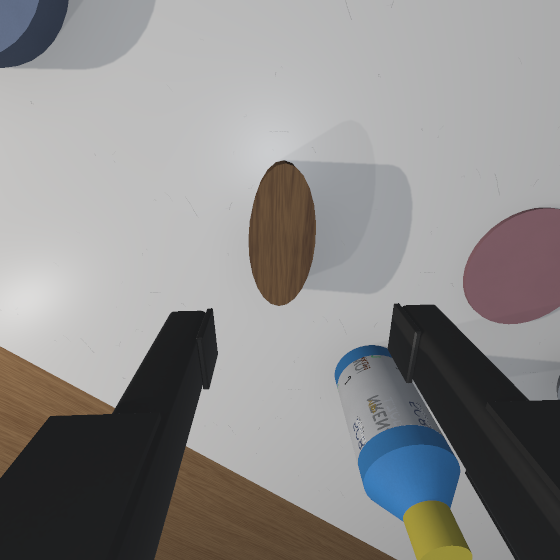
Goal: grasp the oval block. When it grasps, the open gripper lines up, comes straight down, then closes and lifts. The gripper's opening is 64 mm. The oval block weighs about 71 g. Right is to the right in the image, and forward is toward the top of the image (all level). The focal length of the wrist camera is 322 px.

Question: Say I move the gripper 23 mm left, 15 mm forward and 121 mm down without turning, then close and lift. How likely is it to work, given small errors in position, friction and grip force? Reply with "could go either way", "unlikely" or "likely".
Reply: unlikely

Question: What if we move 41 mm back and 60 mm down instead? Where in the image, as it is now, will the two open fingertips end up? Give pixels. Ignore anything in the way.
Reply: (237, 336) and (346, 333)

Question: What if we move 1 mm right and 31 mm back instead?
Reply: (224, 397) and (382, 392)

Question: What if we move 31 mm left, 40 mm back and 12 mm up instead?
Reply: (136, 439) and (305, 433)

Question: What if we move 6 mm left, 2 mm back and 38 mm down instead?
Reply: (215, 292) and (350, 288)
